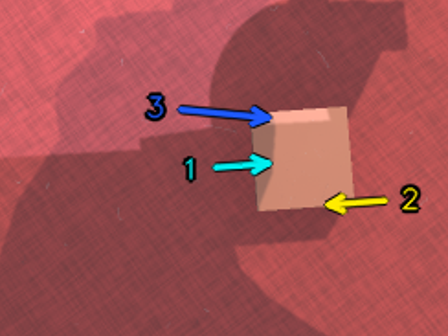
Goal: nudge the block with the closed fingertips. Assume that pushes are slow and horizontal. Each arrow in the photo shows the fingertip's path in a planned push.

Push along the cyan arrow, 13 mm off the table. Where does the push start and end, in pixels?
From (215, 167) to (267, 163)

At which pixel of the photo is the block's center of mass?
(300, 160)

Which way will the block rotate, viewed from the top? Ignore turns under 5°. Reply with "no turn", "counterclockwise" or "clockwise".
no turn
